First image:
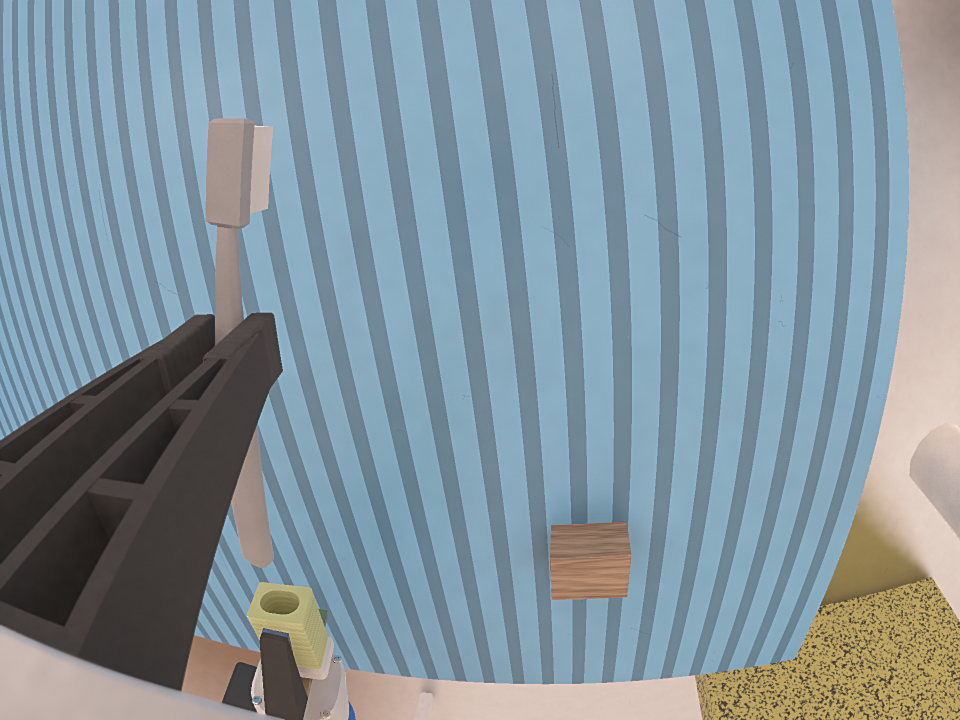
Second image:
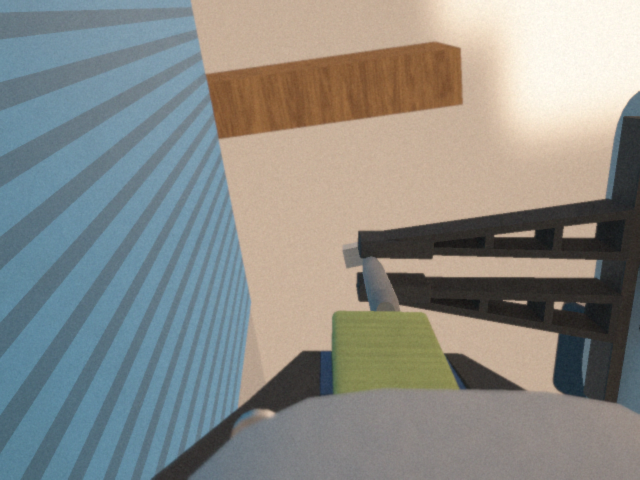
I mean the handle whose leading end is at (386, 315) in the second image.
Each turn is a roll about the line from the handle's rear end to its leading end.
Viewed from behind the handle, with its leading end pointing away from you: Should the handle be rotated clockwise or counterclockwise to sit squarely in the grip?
Counterclockwise
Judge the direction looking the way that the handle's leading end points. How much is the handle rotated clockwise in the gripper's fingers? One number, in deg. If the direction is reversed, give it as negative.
13.7
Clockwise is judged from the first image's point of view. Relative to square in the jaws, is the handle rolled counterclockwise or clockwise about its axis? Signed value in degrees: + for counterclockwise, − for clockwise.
-13.7
